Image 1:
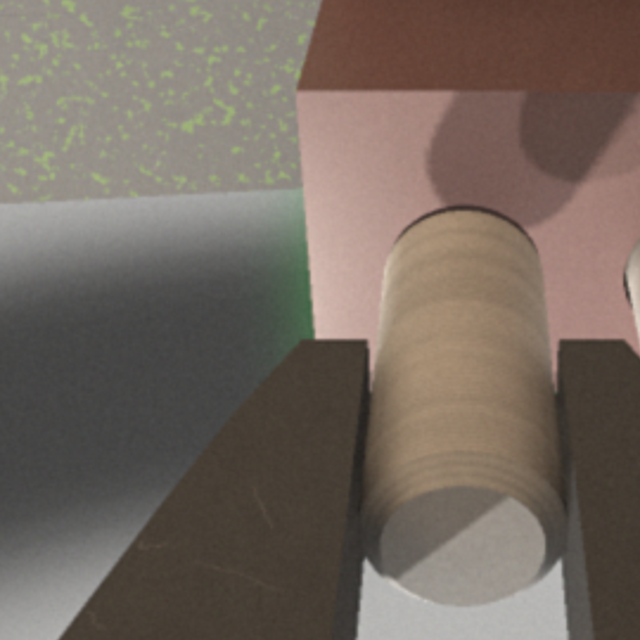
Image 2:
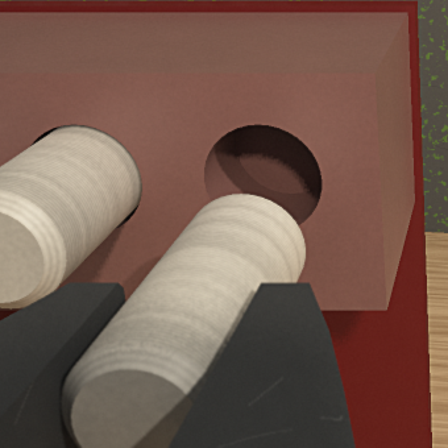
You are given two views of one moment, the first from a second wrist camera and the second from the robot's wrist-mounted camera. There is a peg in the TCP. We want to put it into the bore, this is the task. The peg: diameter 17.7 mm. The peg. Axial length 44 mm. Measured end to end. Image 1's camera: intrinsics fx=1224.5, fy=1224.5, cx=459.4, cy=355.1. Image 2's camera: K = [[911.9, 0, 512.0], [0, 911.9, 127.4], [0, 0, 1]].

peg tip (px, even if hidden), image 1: (463, 272)
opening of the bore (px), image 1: (464, 273)
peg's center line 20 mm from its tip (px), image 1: (463, 377)
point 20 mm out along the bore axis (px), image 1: (463, 369)
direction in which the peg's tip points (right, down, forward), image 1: [0.00, -0.57, 0.82]
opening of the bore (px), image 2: (263, 180)
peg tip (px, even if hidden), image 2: (250, 242)
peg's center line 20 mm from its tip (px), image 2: (208, 309)
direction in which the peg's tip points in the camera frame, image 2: [0.00, -0.32, 0.95]
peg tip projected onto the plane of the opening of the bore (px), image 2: (266, 216)
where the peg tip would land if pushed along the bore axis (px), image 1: (463, 229)
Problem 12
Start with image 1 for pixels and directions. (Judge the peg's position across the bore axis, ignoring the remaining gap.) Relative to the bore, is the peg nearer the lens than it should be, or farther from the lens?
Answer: Nearer
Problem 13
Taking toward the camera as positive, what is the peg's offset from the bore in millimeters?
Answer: 6 mm
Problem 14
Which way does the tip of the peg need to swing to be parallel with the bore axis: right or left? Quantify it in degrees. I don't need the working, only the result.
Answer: 0 deg
